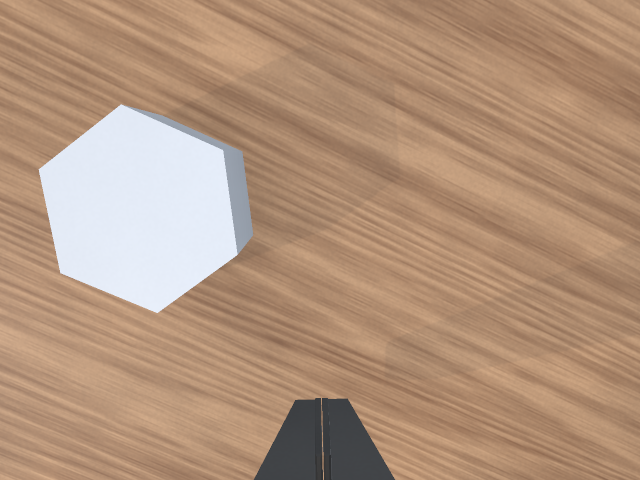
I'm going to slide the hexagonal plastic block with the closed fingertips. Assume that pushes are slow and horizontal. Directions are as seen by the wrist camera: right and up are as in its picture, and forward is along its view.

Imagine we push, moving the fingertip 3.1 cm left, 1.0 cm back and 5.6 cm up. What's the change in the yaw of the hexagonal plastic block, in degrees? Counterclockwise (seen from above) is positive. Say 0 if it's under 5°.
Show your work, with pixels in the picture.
The push goes from (321, 417) to (175, 173).
In the picture, it goes mostly up.
The center of mass is at (159, 206).
The push's line passes right of the center of mass.
Pushing up, right of the center of mass, turns it counterclockwise.
Answer: 30

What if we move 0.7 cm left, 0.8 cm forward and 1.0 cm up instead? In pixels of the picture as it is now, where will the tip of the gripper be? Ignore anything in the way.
(296, 367)

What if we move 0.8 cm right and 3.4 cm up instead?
(356, 274)
